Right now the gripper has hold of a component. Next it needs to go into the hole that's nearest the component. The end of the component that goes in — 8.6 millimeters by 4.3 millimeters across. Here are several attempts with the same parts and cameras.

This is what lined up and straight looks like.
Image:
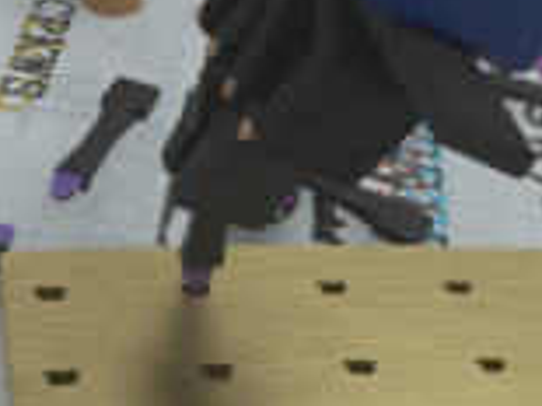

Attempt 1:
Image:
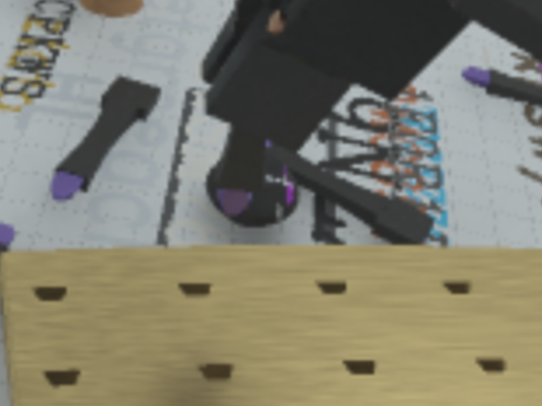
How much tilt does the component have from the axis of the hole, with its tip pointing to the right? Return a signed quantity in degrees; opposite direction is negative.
-0.3

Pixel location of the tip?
(231, 212)

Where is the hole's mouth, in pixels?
(195, 289)

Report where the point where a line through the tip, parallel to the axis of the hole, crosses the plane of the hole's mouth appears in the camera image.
(215, 289)

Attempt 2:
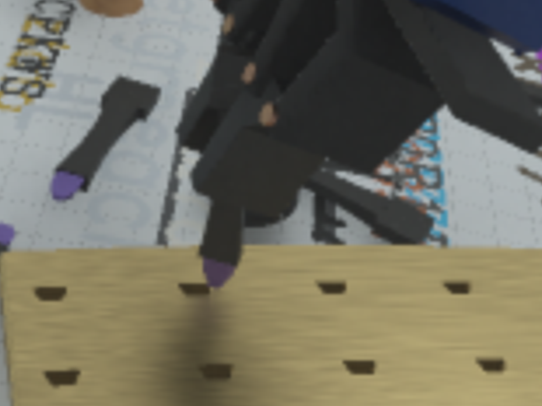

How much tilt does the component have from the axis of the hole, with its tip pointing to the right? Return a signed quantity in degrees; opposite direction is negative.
1.6

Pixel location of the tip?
(214, 285)

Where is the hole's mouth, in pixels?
(195, 289)

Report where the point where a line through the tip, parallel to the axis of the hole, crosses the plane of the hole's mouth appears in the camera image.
(213, 292)

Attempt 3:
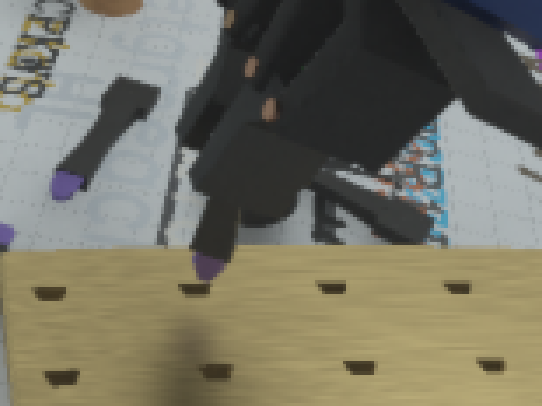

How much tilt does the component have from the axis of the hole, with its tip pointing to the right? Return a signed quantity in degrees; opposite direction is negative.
-3.3

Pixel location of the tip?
(203, 279)

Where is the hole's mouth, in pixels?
(195, 289)

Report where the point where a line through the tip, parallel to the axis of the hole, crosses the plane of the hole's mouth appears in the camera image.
(199, 301)

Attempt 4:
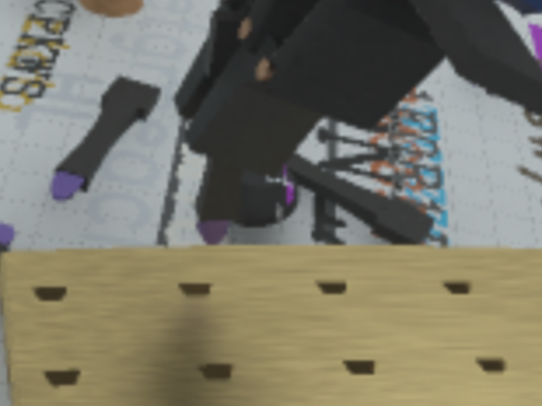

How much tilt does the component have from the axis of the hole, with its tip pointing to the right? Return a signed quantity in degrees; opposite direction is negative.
1.1

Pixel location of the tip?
(211, 242)

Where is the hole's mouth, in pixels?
(195, 289)

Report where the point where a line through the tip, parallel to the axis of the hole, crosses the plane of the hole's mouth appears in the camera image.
(205, 275)
